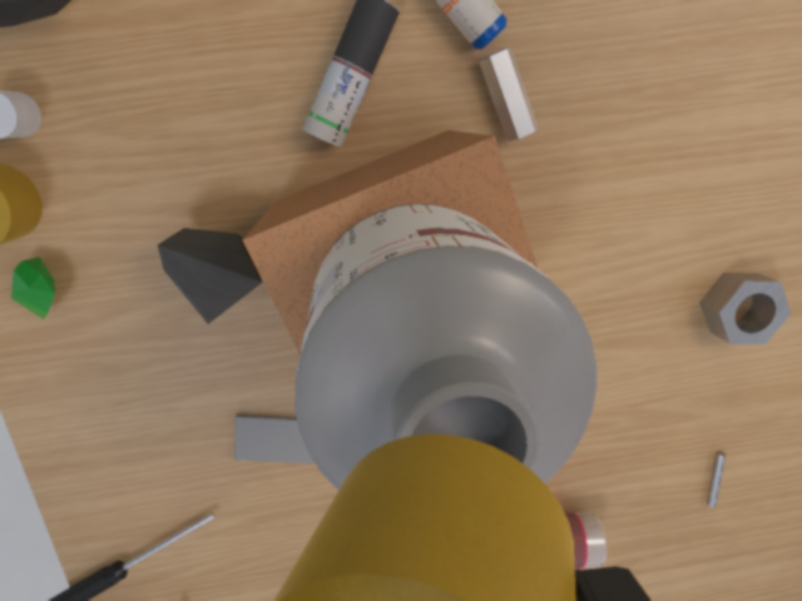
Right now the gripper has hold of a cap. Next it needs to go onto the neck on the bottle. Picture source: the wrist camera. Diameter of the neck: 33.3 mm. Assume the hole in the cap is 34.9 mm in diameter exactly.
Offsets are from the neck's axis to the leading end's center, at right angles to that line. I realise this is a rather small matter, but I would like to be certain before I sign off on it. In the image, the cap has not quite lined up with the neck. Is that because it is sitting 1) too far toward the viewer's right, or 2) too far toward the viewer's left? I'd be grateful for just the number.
2

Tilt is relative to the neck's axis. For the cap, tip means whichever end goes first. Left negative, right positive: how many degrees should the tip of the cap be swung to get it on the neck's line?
-19°

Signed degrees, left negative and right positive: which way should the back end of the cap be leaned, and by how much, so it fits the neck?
+19°

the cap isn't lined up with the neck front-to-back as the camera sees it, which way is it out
forward, toward the camera
